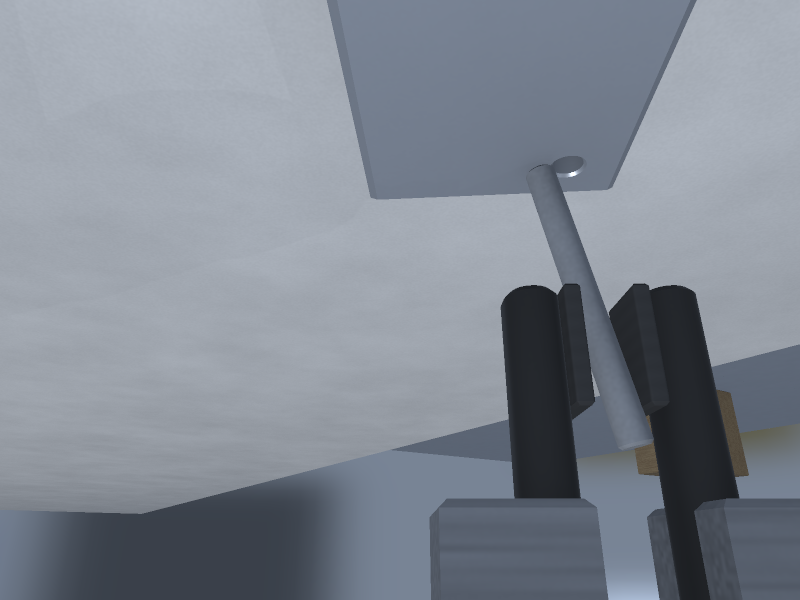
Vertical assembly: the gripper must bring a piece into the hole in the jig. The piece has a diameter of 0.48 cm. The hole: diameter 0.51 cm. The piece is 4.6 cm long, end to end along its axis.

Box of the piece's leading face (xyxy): [527, 164, 551, 179]
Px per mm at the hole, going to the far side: 3.5
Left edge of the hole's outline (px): [552, 169]
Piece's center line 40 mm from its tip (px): [622, 405]
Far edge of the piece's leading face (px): [540, 178]
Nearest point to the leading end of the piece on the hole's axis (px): [568, 169]
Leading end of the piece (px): [539, 171]
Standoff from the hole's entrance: 0.5 mm
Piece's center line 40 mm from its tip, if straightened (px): [566, 411]
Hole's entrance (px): [567, 166]
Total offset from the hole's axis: 4.7 mm
